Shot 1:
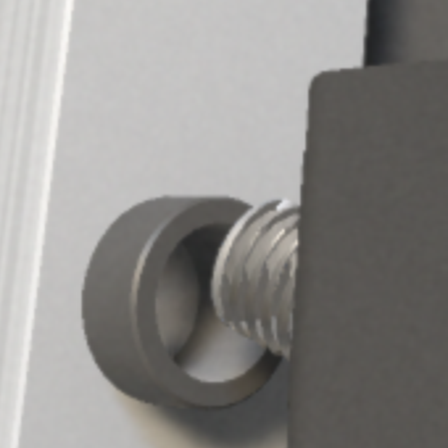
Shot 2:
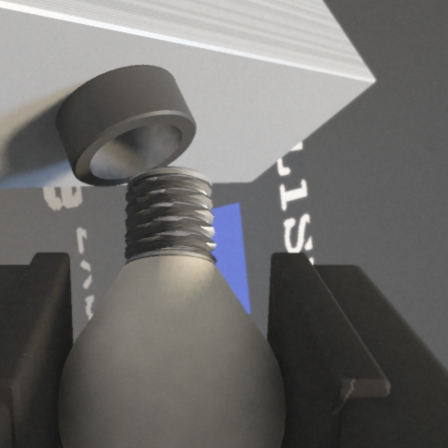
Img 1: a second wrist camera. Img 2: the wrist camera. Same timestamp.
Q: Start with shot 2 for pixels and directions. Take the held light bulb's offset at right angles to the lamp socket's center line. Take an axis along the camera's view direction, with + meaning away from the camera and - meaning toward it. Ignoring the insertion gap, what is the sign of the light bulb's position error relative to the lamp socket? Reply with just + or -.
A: +

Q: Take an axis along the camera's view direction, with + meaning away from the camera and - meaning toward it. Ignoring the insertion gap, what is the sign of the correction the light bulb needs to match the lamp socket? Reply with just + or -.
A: -

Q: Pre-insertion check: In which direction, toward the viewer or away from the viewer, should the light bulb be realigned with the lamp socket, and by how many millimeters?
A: Toward the viewer, 2.6 mm

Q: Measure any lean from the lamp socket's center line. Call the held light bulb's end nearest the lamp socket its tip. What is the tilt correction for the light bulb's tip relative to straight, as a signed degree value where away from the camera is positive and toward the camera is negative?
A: -5°

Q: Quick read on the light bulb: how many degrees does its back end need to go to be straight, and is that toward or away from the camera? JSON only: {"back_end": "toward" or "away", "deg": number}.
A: {"back_end": "away", "deg": 5}

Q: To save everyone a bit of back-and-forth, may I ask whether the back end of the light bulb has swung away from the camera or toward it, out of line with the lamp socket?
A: Toward

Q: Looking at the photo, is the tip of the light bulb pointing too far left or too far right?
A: It's pointing too far right.

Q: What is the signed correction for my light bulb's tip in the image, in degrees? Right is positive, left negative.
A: -21°

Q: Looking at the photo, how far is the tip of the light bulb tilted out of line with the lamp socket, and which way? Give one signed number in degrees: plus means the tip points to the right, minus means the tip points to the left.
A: 21°

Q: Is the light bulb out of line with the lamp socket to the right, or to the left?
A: right
